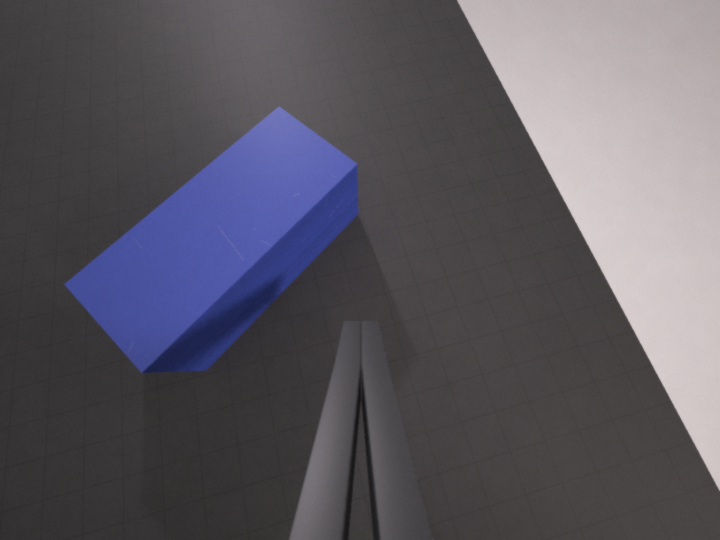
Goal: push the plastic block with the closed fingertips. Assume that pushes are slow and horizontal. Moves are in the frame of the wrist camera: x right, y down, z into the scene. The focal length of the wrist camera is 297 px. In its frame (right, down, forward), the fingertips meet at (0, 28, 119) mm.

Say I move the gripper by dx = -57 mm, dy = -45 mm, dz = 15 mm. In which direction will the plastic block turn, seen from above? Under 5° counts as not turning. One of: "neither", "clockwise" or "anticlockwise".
neither

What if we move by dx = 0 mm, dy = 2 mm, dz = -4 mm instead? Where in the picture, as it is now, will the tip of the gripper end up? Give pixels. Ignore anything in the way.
(361, 345)

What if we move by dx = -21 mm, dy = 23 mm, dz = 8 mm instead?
(312, 389)

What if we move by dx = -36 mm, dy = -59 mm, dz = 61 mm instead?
(302, 218)

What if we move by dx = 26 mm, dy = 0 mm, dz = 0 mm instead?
(427, 339)

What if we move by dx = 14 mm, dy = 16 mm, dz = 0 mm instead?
(396, 378)

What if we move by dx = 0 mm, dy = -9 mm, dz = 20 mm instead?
(361, 311)

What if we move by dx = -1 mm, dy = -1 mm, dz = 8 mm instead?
(359, 332)
